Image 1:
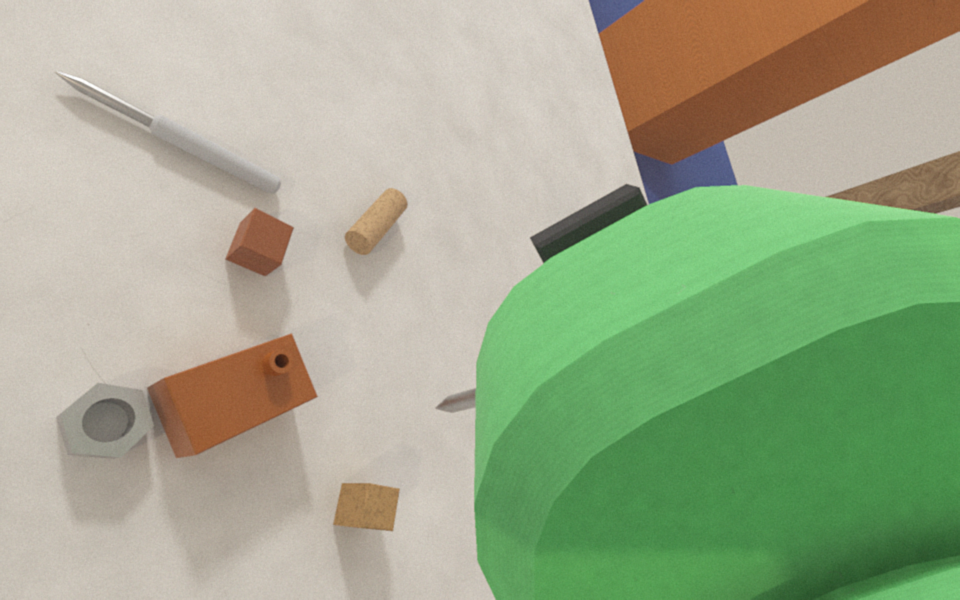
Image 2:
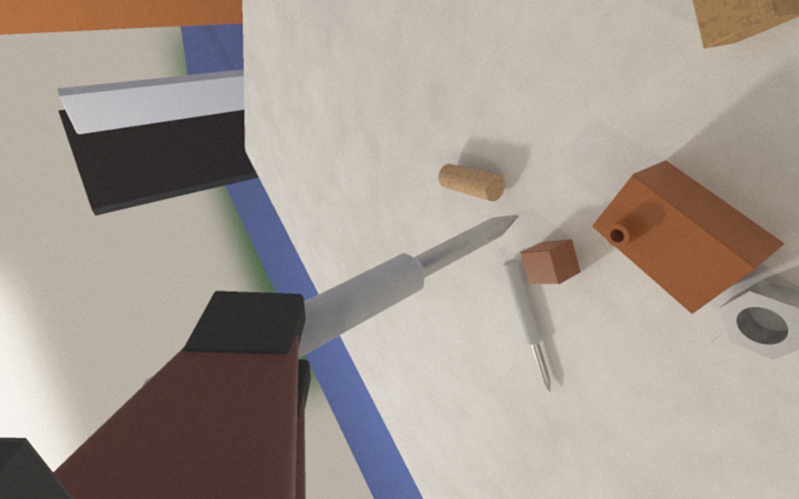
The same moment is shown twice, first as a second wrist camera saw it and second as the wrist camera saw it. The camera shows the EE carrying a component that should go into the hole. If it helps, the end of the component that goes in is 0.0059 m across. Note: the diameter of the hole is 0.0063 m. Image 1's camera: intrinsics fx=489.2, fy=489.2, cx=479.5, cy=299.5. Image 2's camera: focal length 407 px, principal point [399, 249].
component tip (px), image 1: [436, 408]
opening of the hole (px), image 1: [281, 360]
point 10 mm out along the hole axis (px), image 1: [291, 356]
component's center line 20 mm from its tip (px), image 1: [472, 398]
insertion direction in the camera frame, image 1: [-0.70, 0.26, 0.67]
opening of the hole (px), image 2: [616, 235]
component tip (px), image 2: [517, 215]
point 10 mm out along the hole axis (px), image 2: [603, 242]
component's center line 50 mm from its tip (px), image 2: [374, 291]
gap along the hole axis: 77 mm
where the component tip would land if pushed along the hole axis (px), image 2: [654, 160]
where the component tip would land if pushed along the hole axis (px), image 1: [327, 426]
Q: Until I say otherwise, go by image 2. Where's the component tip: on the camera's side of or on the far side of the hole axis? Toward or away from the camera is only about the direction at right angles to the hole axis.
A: camera's side
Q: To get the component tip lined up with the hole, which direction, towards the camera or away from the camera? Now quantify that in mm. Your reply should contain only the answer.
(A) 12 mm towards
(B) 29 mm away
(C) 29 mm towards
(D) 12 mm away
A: B
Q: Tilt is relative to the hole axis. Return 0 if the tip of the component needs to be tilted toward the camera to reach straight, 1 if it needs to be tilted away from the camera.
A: 1
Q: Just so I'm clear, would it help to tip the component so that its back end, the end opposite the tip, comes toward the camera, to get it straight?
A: Yes
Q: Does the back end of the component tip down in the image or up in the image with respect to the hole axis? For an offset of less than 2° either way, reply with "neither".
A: down
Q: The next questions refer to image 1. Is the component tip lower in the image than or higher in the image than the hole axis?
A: lower
